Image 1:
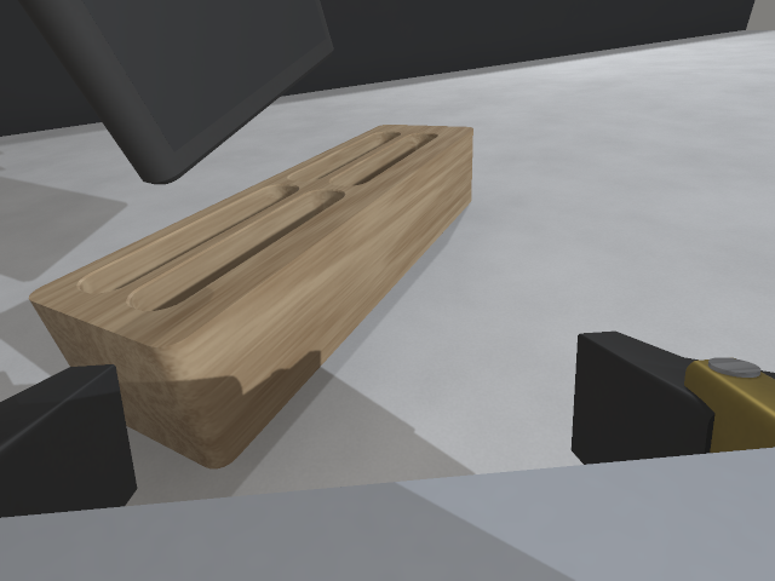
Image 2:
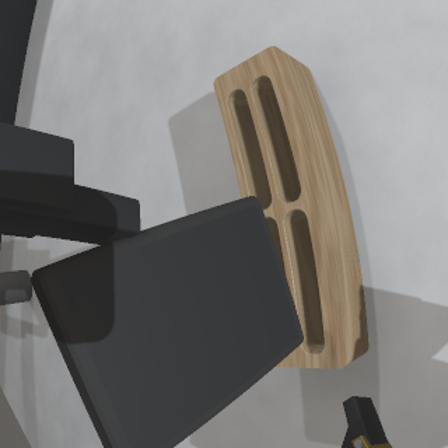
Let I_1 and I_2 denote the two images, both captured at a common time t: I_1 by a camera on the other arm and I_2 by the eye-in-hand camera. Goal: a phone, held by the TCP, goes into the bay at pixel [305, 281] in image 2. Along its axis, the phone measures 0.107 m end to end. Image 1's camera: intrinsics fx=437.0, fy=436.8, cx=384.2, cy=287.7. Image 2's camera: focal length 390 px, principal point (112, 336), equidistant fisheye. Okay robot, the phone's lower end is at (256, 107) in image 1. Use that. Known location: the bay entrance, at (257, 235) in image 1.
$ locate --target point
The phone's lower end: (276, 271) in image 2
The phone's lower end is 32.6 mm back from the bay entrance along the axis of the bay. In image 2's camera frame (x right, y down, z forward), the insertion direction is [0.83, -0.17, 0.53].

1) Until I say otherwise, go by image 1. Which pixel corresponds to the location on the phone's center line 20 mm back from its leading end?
(217, 17)

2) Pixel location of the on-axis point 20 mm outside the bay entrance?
(239, 164)

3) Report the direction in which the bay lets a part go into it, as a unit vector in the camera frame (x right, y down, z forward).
[0.08, 0.85, 0.53]

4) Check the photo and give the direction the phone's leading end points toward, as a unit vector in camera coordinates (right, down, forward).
[0.23, 0.70, 0.67]

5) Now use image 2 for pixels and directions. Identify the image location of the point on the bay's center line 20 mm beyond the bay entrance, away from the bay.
(286, 284)

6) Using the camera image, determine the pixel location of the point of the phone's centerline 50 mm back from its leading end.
(206, 311)

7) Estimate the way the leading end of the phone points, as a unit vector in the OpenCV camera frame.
[0.79, -0.41, 0.45]

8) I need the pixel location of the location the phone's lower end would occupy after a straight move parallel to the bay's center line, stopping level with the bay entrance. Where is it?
(309, 268)

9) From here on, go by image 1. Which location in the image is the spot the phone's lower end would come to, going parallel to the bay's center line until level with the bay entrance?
(283, 227)

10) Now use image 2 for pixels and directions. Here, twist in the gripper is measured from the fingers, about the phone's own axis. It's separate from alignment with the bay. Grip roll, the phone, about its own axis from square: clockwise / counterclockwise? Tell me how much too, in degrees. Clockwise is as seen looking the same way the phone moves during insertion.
clockwise, 1 deg

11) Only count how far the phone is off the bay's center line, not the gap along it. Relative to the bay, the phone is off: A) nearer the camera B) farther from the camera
A

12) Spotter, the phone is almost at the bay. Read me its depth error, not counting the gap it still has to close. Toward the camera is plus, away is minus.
+4 mm

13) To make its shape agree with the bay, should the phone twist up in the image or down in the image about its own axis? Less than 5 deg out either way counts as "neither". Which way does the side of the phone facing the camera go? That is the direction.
neither

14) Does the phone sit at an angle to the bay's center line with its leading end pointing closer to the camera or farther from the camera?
closer

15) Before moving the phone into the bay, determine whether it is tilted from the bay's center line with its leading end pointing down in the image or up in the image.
up

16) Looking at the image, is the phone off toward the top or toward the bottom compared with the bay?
It's off toward the top of the image.

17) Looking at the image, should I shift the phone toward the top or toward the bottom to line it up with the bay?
Shift it toward the bottom of the image.
